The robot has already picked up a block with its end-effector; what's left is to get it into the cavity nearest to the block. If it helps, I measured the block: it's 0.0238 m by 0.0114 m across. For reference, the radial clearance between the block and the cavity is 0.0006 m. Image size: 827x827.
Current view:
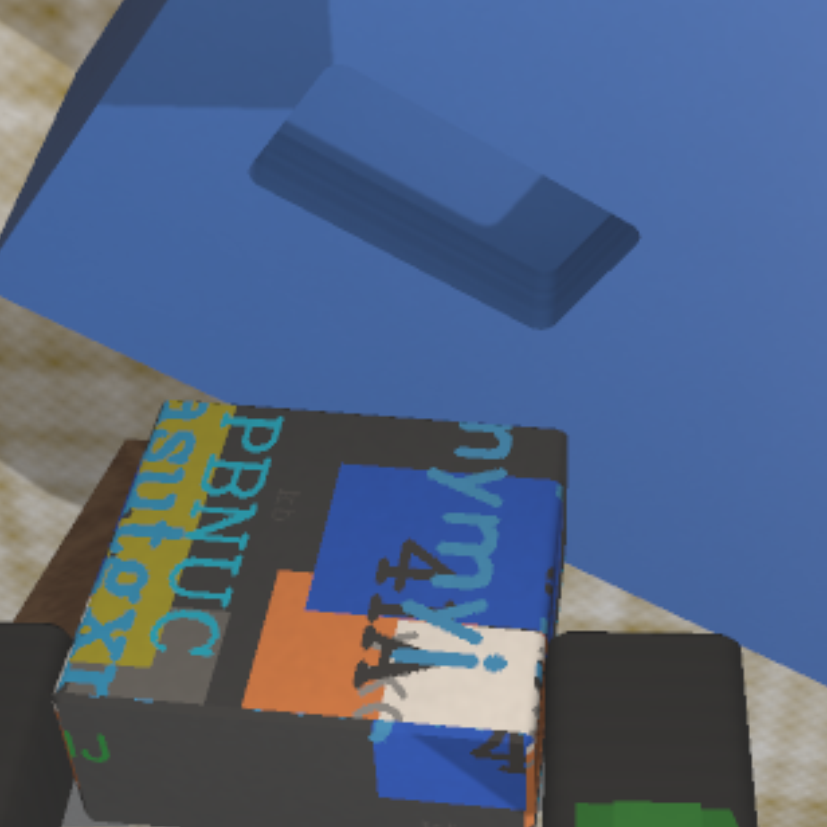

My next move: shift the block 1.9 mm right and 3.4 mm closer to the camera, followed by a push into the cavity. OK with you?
Not yet. Tilt the block's back end 2° right, pivoting on its leading end. Twist it 34° clockwise, as seen from its back end. Then make that move, and guide it straight in.

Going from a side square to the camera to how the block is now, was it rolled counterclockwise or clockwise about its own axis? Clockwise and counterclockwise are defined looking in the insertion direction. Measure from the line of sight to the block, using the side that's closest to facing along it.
Counterclockwise
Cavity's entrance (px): (445, 205)
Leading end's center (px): (369, 475)
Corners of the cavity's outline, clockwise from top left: (333, 57), (647, 233), (544, 335), (241, 176)
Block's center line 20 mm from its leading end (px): (297, 783)
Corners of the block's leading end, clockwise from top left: (161, 394), (569, 425), (566, 552), (185, 521)
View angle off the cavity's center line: 42°
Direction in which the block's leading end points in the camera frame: [0.09, -0.60, 0.80]
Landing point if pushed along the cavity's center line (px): (412, 236)
